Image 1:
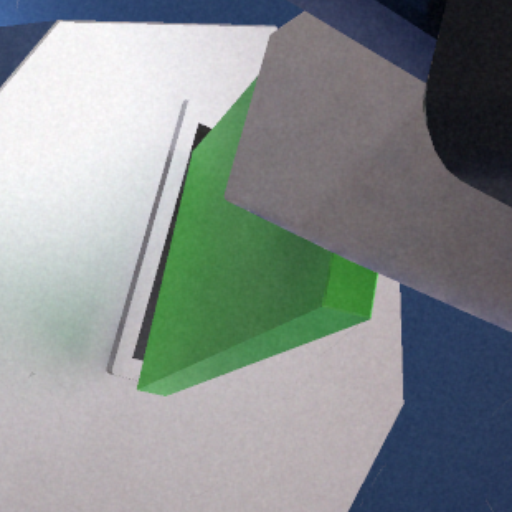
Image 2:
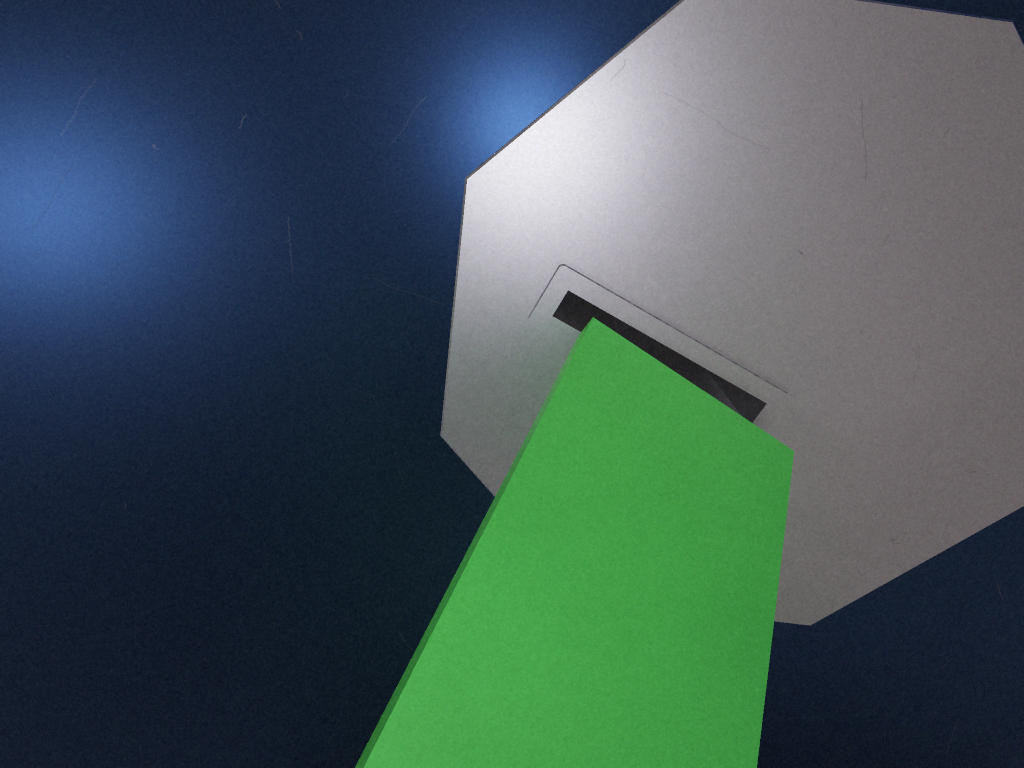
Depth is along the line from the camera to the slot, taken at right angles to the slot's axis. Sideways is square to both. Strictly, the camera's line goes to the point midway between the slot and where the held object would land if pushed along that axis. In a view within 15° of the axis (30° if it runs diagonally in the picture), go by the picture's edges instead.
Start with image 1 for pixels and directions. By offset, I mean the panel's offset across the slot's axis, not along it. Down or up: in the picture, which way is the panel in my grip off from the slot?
down
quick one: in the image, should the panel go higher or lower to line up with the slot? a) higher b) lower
a
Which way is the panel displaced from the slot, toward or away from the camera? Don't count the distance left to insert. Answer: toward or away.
toward
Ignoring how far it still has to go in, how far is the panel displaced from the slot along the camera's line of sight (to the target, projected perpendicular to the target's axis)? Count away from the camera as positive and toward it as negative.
-2.6 mm
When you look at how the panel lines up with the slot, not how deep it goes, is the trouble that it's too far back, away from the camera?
No
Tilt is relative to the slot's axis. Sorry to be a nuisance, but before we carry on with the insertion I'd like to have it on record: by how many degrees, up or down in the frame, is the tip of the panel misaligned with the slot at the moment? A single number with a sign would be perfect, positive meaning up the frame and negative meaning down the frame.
-12°
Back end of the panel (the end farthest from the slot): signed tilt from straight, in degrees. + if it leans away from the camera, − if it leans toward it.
-27°
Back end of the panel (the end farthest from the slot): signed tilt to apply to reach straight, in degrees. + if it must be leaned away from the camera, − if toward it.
27°
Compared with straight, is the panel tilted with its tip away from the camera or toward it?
It's tilted with its tip away from the camera.
